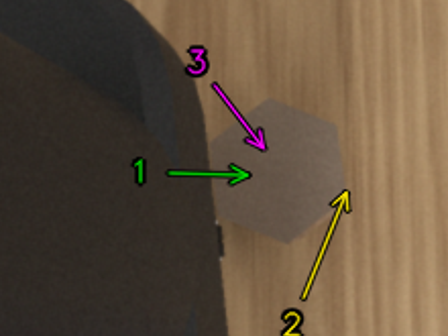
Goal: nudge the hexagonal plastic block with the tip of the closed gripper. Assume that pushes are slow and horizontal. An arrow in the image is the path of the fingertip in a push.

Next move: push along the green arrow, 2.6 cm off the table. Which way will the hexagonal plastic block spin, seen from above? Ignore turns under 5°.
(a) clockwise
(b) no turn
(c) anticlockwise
b
